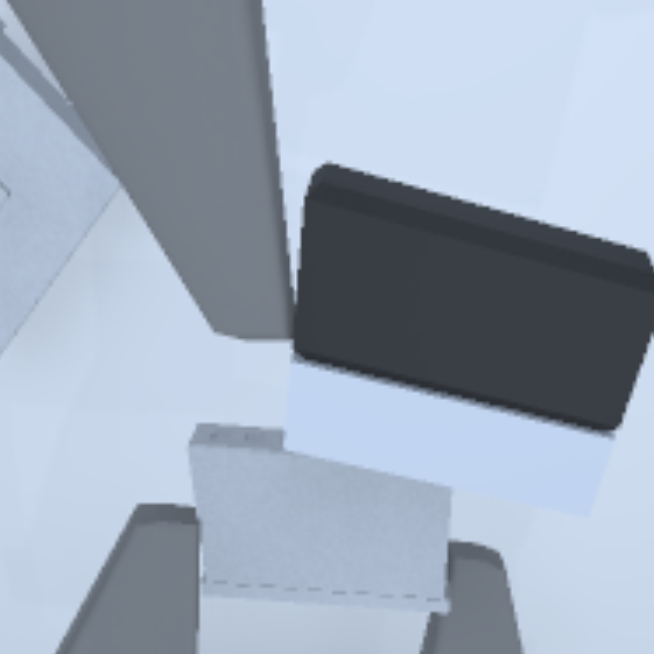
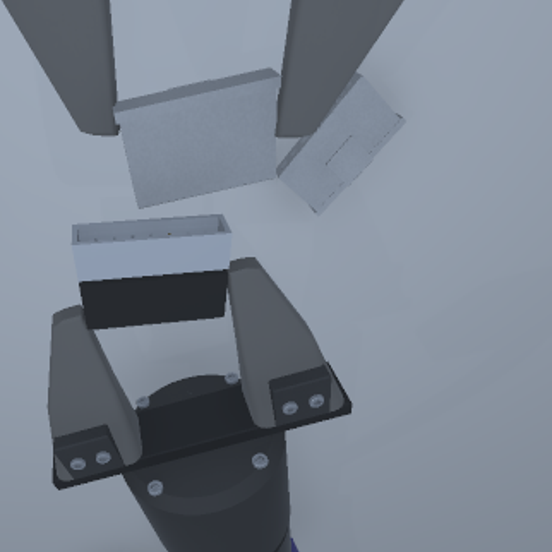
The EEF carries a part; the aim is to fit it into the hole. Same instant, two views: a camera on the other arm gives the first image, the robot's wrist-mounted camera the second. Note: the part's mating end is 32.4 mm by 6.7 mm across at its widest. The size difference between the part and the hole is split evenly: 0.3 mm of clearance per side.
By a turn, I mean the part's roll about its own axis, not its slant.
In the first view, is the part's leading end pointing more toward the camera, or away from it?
Toward
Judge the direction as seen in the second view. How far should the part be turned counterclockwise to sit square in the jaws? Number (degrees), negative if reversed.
-11
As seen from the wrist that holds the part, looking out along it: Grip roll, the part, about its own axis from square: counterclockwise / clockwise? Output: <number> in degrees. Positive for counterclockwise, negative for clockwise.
11
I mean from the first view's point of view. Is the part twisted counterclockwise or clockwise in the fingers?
Clockwise
